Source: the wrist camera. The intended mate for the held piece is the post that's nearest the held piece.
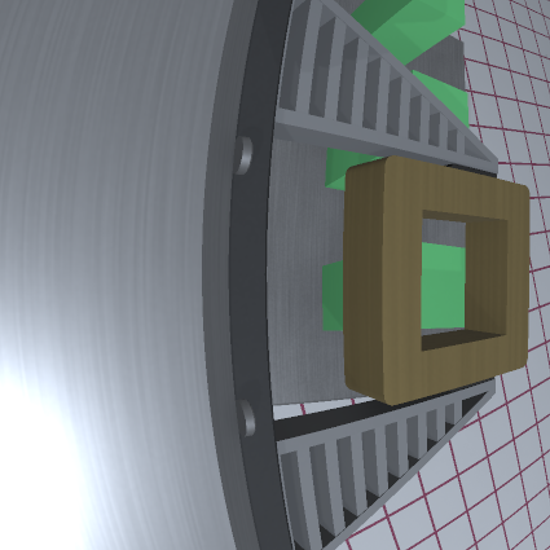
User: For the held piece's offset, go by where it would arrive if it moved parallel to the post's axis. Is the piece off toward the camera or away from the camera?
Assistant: toward the camera
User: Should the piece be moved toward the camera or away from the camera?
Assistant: away from the camera
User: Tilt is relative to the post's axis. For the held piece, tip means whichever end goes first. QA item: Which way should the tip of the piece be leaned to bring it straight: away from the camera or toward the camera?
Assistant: The tip should be leaned 3.1° away from the camera.
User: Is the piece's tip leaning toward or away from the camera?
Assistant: It's leaning toward the camera.
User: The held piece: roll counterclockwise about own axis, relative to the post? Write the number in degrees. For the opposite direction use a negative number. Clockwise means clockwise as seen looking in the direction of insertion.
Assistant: 4.4
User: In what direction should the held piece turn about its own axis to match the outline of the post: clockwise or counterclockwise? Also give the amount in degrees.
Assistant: Clockwise, 4.4°
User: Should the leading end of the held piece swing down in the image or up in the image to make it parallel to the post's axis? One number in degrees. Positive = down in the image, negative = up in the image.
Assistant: 8.4
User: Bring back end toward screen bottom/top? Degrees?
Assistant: Toward screen top, 8.4°
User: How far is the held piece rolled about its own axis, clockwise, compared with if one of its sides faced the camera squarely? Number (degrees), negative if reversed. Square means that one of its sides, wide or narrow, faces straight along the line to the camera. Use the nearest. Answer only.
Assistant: -3.3
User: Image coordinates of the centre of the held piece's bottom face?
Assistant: [425, 277]
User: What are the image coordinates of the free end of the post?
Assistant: [445, 286]
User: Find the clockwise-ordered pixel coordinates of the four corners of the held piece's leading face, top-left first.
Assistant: [345, 164], [489, 190], [487, 358], [344, 391]
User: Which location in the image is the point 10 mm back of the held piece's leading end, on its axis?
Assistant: [458, 278]
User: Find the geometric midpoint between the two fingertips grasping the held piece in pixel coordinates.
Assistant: [487, 276]
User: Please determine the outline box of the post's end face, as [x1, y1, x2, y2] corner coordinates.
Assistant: [411, 240, 476, 328]
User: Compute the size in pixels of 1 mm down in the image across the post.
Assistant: 4.0
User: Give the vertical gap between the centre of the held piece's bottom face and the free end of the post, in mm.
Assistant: 6.0 mm
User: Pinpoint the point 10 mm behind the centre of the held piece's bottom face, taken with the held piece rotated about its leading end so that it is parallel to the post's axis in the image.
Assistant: [455, 272]
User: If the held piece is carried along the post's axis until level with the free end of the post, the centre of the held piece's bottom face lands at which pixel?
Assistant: [410, 279]
